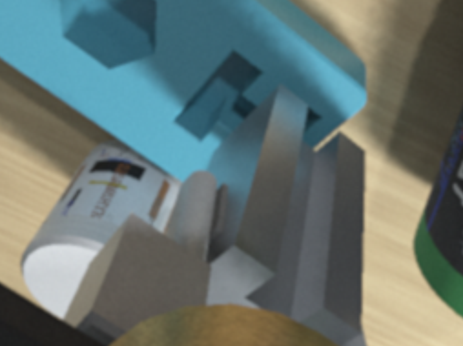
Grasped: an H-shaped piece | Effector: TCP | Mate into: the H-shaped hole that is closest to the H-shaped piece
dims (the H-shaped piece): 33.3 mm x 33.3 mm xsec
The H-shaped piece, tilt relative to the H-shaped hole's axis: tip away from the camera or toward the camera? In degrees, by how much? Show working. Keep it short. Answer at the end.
If it were straight, the H-shaped piece would be seen about 37° from end-on
It's seen about 36° from end-on
Its rear end leans 37 - 36 = 1° toward the camera, so its tip points away from the camera
So: 1° away
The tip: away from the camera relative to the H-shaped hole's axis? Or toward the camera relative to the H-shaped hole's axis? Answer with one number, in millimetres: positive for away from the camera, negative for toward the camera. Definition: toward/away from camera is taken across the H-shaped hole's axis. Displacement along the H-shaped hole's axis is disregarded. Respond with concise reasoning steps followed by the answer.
Tip at (287, 150), H-shaped hole at (244, 120)
Gap along the axis ≈ 5.4 mm
Pushed straight in, it lands at (289, 140)
Its miss has a component of 9.3 px away from the camera
Scale that way ≈ 2.6 px/mm
Offset = 9.3 / 2.6 = 3.6 mm
So: +3.6
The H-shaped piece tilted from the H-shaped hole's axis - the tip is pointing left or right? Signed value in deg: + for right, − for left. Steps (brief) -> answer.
Tip at (287, 150)
50 mm back along its center line: (260, 272)
If it were straight, that would be at (265, 274)
The difference has a component of 4.8 px left
At about 4.26 px/mm, that's 4.8 / 4.26 = 1.1 mm
Its rear end leans asin(1.1 / 50) = 1° that way, so its tip points right
So: +1
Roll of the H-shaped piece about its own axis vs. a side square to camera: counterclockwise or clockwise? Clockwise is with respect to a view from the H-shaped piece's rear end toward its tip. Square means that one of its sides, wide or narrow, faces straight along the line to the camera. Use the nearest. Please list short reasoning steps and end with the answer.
Across its tip, its midline runs from (245, 118) to (327, 181)
Square to the camera, that would run from (234, 139) to (340, 162)
So it's rolled about 30° clockwise
So: clockwise
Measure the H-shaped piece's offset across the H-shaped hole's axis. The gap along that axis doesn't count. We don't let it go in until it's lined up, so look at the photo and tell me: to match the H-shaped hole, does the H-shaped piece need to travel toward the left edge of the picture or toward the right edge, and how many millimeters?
Toward the left edge, 15.2 mm
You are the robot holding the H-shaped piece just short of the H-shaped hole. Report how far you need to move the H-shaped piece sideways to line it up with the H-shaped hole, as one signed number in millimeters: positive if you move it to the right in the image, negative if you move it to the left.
-15.2 mm
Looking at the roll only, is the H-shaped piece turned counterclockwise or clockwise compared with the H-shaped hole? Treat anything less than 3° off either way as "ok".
ok
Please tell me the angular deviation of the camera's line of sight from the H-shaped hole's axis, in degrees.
35
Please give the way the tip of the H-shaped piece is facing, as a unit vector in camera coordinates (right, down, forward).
[0.20, -0.56, 0.80]
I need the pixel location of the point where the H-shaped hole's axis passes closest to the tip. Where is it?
(241, 129)
